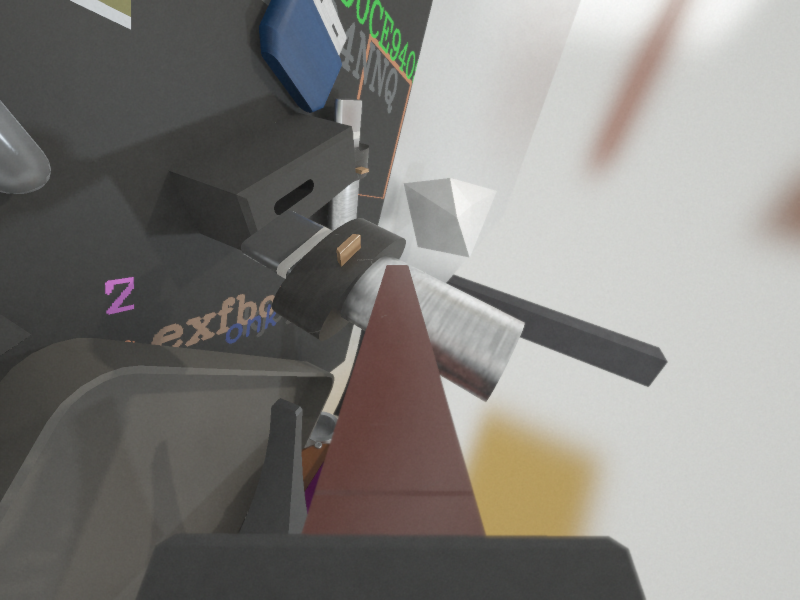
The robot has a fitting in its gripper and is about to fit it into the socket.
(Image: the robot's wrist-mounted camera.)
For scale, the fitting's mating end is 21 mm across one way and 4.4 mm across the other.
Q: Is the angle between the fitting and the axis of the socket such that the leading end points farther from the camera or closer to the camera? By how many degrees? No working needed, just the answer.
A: 1° farther
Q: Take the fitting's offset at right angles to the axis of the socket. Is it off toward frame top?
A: No
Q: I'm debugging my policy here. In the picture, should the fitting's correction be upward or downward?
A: Upward
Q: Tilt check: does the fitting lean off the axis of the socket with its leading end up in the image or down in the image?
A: up
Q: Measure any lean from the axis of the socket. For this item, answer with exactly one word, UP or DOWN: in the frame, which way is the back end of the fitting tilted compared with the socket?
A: DOWN
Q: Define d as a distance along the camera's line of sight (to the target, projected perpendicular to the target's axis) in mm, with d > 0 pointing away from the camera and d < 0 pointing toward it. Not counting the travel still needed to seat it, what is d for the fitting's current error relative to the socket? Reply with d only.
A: -19.9
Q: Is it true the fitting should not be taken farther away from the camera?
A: No
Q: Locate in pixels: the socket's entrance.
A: [295, 196]
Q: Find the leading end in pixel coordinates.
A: [267, 230]
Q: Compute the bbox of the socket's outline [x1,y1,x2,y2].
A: [272, 176, 314, 217]
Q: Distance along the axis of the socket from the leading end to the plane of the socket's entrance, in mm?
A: 9.4 mm
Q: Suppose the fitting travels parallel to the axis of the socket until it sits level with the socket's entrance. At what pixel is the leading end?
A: [243, 221]
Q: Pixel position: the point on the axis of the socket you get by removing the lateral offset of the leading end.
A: [316, 203]
